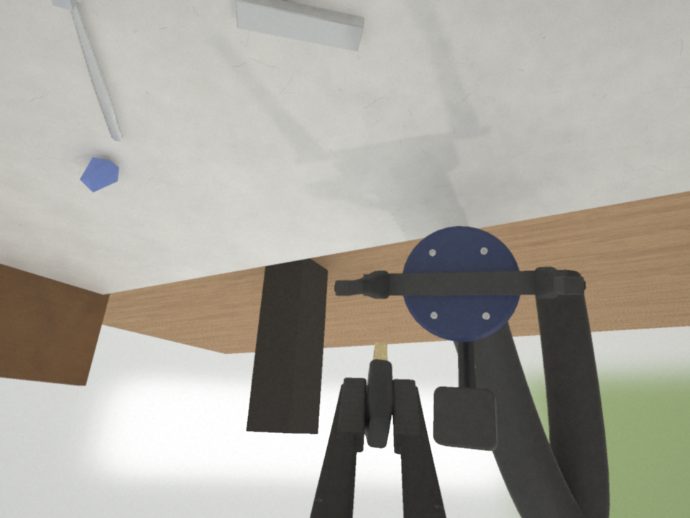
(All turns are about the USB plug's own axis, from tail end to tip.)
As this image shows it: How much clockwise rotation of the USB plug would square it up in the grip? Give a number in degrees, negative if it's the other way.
-6
